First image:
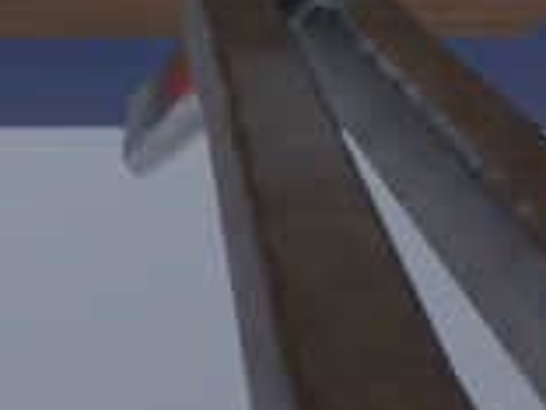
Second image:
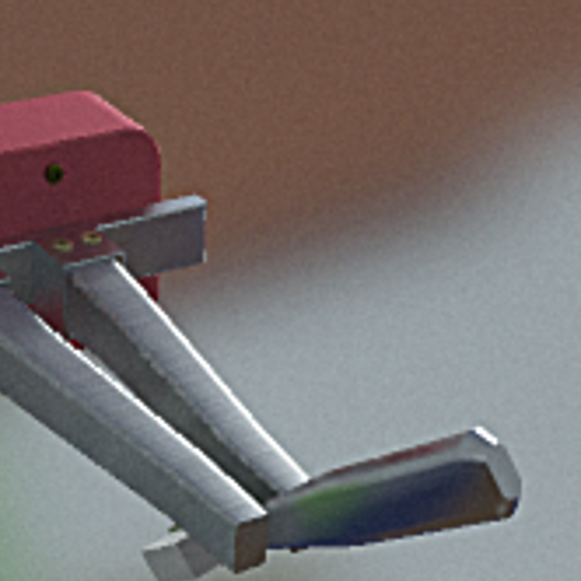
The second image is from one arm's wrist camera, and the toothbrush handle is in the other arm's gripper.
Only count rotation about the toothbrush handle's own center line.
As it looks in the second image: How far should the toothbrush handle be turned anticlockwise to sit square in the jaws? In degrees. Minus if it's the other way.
-12
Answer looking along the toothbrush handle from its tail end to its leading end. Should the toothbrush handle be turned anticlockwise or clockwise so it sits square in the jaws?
Anticlockwise
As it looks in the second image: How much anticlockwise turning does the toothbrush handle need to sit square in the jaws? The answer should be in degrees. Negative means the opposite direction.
-12
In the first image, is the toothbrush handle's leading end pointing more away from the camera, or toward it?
Away
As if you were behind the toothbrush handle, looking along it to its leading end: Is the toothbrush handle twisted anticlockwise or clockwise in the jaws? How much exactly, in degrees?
Clockwise, 12 degrees
